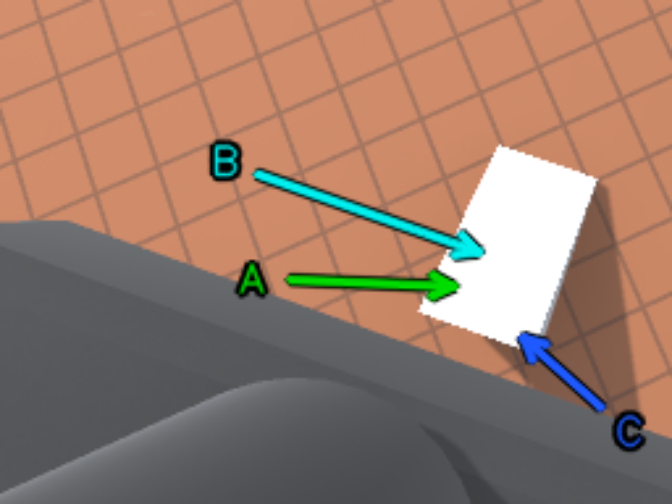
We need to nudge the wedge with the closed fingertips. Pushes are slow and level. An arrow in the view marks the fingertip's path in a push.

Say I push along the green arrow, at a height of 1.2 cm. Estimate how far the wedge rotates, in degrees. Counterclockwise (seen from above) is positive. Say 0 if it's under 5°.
9
